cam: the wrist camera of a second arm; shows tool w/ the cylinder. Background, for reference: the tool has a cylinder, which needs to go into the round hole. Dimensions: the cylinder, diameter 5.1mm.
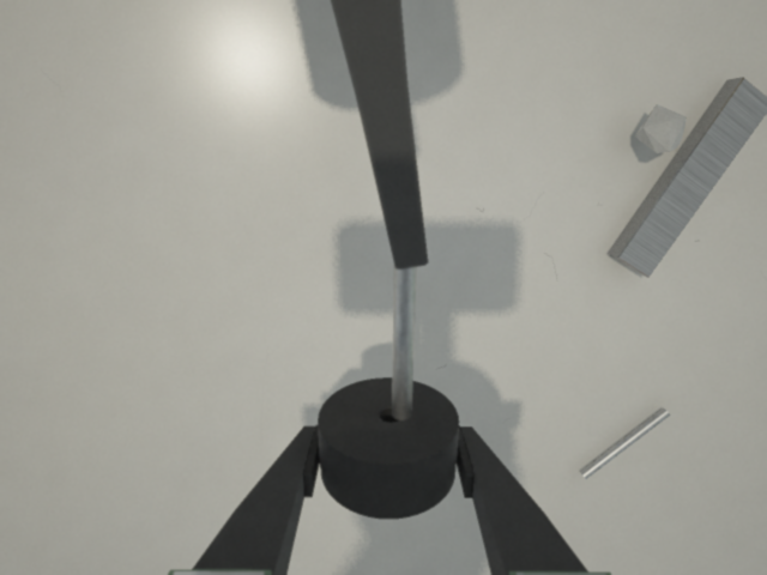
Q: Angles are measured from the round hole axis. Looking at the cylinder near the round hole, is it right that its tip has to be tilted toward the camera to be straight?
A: Yes
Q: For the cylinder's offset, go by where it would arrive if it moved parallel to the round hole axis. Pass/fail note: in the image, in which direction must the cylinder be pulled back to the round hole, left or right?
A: Left
